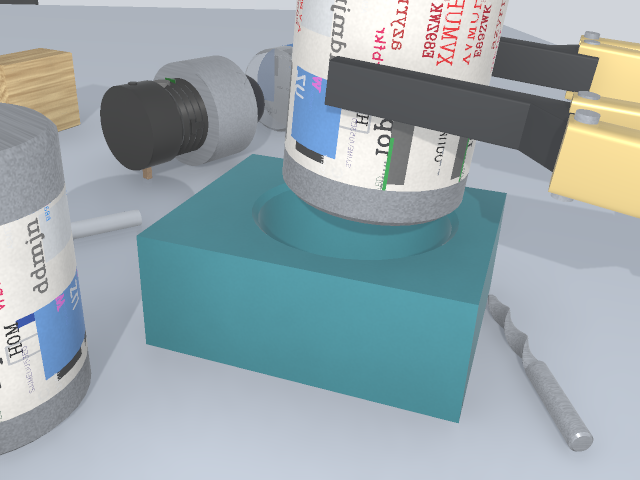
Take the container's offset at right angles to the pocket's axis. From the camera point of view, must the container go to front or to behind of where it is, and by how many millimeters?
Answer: To behind, 4.9 mm
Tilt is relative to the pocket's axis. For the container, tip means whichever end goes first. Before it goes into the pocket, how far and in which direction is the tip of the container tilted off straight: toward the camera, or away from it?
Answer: 3° away from the camera
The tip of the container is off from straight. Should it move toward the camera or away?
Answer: toward
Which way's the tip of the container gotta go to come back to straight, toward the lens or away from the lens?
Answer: Toward
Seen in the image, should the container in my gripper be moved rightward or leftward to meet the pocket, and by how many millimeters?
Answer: Leftward, 4.5 mm
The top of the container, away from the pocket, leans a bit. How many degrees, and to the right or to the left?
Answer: 4° to the right
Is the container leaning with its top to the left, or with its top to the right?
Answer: Top to the right
